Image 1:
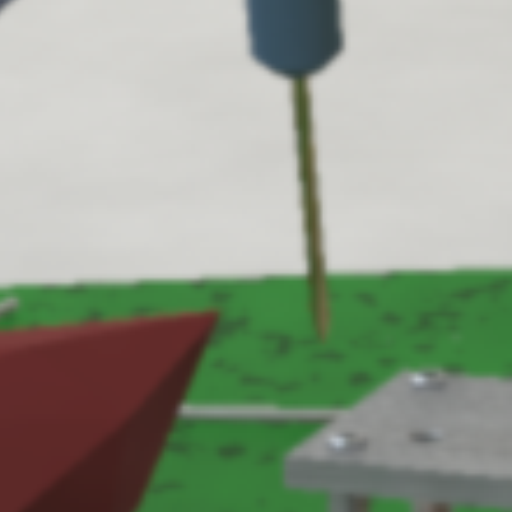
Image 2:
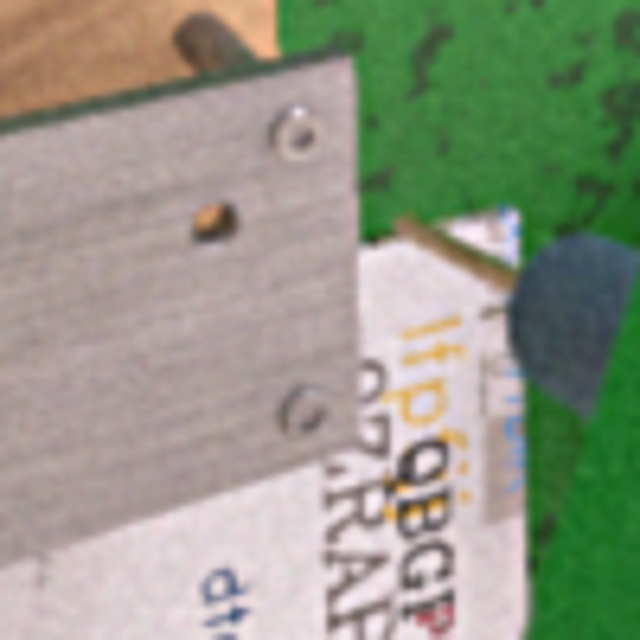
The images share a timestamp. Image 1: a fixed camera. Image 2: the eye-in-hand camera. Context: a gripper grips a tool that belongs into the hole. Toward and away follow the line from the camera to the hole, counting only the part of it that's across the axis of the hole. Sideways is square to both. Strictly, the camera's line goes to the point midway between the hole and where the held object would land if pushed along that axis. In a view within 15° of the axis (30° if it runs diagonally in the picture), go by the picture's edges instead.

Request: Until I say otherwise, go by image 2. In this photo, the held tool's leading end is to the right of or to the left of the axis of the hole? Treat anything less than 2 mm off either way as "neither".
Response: Right

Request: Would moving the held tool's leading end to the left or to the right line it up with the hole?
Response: Left

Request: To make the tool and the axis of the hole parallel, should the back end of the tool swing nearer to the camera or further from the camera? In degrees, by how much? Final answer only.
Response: 15 degrees further
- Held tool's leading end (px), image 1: [323, 344]
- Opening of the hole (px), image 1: [427, 435]
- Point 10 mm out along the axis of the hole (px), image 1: [424, 352]
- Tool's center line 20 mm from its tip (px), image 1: [309, 190]
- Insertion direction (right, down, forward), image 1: [0.02, 0.93, 0.36]
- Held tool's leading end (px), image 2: [396, 222]
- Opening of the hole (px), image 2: [215, 225]
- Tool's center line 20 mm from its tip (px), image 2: [483, 266]
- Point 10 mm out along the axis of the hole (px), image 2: [257, 276]
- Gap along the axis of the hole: 10.6 mm
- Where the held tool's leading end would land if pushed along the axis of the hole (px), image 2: [346, 172]
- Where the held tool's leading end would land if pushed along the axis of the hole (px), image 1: [326, 431]

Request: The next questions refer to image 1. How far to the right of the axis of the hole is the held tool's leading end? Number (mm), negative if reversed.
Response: -11.6

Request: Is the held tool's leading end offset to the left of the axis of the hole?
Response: Yes

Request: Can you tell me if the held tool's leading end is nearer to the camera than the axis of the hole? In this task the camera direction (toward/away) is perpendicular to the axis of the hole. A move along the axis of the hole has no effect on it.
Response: No

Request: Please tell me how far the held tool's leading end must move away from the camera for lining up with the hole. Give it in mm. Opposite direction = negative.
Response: -3.0
